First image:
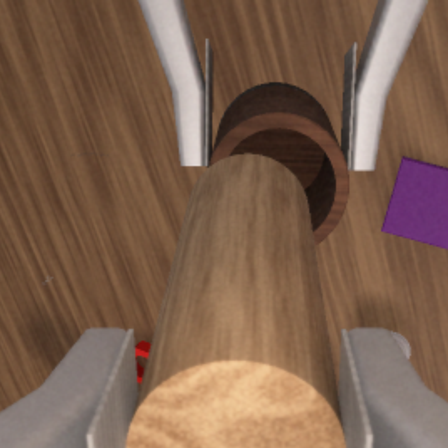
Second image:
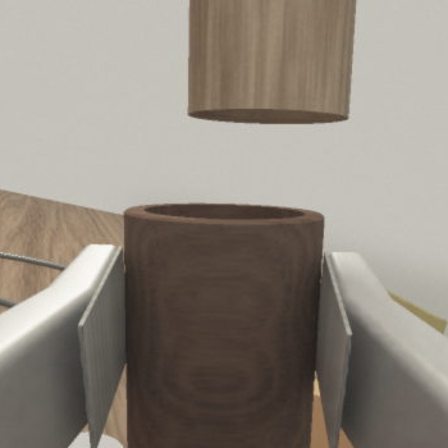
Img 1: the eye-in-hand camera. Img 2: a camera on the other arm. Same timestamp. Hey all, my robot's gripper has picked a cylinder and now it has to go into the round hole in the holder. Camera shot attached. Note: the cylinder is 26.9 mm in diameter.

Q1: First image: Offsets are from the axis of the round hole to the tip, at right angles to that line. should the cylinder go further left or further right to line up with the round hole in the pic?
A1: further right
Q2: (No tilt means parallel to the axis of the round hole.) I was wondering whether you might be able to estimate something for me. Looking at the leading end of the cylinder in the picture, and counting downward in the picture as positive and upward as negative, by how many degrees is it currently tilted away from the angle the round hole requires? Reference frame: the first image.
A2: -2°
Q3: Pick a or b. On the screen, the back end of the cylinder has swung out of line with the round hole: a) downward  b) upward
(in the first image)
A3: a
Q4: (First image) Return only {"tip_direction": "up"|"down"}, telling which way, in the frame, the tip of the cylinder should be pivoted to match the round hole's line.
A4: {"tip_direction": "down"}
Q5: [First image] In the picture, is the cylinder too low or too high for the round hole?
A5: It's too low in the picture.
